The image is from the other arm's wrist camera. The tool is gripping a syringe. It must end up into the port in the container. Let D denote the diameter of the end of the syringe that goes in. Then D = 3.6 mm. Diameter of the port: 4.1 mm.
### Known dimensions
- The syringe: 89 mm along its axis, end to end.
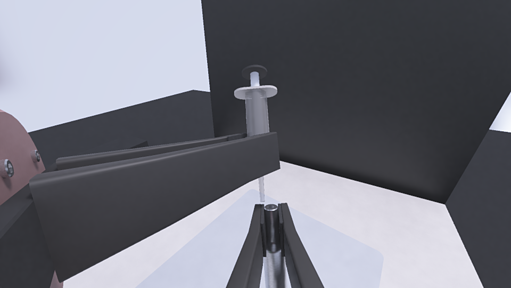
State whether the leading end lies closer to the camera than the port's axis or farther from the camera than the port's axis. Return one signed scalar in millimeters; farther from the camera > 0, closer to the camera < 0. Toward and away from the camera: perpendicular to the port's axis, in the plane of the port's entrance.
1
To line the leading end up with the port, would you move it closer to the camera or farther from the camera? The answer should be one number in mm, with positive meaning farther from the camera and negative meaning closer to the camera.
-1
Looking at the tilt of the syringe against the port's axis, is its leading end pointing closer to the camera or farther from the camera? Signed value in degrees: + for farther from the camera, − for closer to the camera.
-18
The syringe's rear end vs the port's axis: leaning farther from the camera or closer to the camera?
Farther
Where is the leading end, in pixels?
[262, 201]
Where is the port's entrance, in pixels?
[271, 206]
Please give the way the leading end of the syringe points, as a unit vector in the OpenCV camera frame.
[0.06, 0.98, -0.18]
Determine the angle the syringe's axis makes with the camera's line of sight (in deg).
84°
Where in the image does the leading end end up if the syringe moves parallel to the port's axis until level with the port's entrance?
[262, 206]
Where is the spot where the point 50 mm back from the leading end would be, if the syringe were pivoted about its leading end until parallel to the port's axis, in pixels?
[256, 122]
